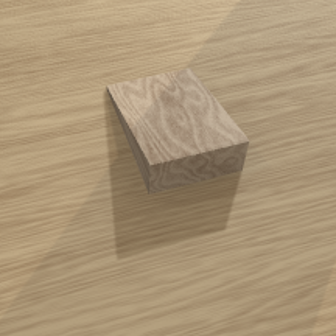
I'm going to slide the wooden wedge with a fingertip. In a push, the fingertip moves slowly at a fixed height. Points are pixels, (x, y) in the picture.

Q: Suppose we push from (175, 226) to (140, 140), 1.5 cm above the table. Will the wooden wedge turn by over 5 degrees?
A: Yes.
